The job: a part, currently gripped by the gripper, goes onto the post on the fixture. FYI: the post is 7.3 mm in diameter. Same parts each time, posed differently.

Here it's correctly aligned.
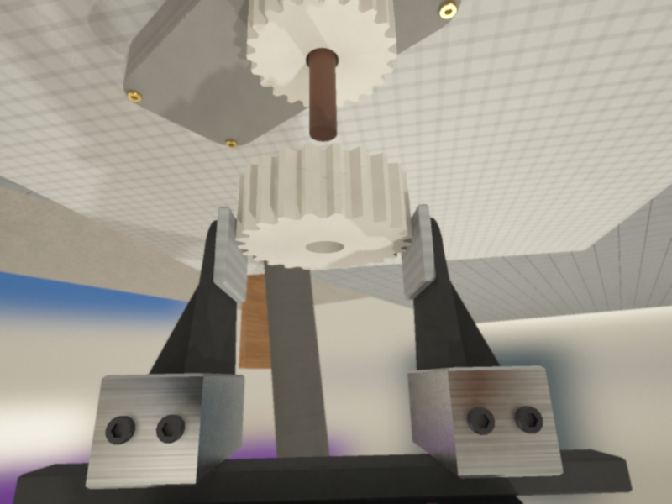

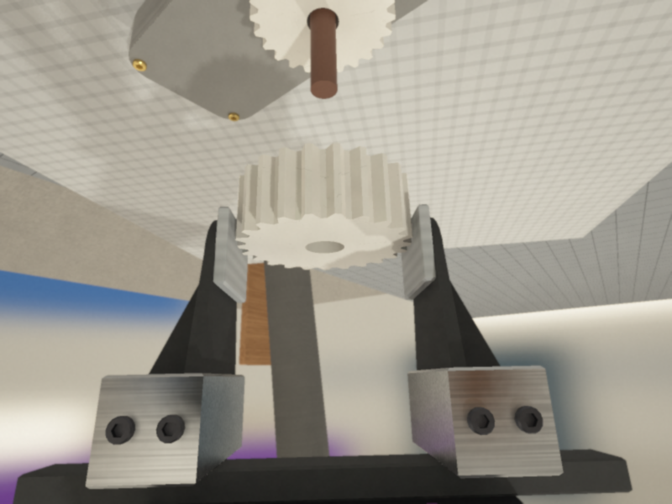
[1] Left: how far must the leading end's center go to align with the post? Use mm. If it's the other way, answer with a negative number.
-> -0.4

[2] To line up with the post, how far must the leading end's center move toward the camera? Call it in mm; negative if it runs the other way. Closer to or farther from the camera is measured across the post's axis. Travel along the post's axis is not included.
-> 0.6

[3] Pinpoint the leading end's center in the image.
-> [324, 188]

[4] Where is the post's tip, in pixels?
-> [323, 90]

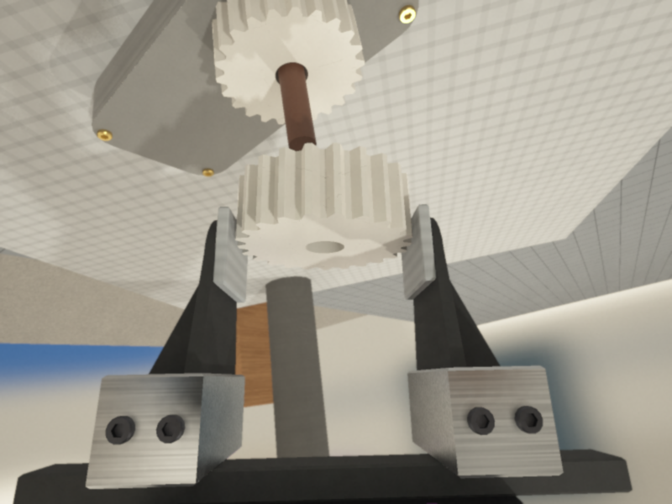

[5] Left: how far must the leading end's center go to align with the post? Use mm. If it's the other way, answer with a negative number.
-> 3.6

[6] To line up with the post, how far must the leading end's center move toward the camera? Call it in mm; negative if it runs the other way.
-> 0.4

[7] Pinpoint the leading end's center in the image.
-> [324, 188]

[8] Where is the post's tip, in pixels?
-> [302, 145]

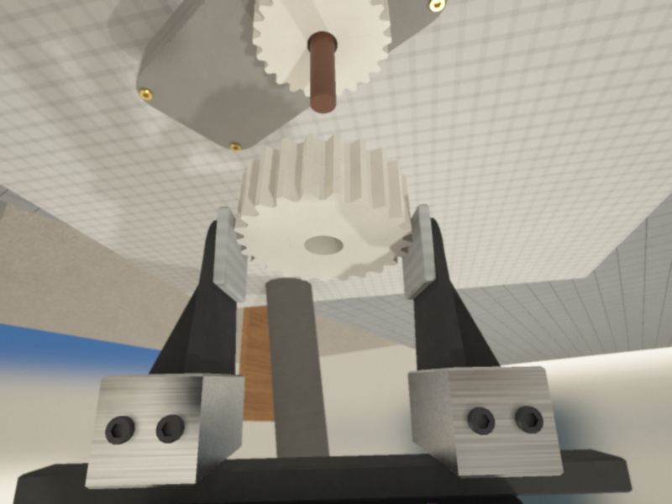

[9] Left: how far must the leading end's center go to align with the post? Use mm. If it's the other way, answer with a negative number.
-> 0.2

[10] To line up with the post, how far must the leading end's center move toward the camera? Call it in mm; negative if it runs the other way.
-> 2.4

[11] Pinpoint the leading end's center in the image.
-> [325, 192]

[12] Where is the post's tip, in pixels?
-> [323, 104]

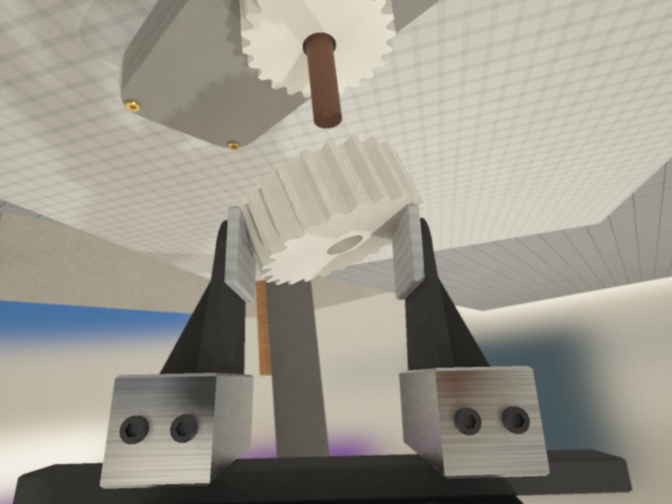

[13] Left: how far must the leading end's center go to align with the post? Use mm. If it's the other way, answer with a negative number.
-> -3.9

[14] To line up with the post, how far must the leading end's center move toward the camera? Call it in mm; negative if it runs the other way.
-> 3.7

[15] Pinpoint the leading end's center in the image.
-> [320, 191]

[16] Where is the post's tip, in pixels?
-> [328, 120]

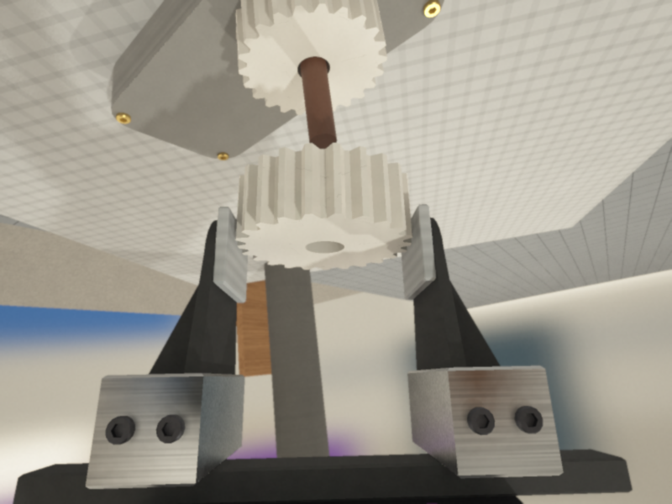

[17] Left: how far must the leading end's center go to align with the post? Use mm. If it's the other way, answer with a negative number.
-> -1.3

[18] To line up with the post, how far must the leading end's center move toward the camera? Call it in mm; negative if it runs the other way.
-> -1.6

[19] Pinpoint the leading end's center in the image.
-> [324, 188]

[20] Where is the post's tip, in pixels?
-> [323, 141]

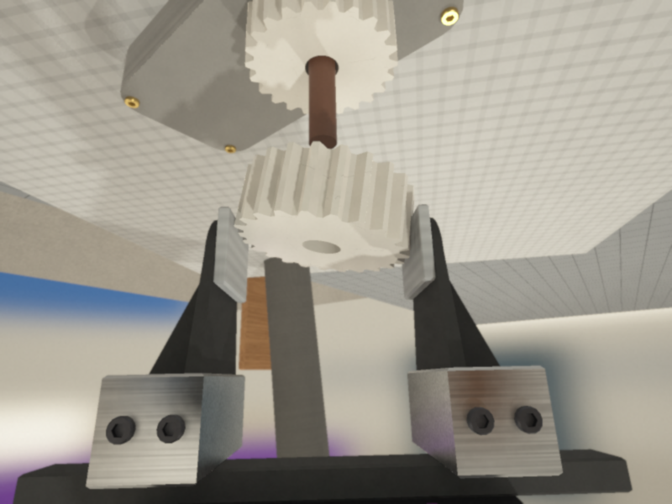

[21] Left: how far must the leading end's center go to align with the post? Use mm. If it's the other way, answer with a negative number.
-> 1.7

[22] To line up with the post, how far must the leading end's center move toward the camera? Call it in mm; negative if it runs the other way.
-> 0.8

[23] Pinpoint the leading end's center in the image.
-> [330, 189]

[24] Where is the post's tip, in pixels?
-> [322, 143]
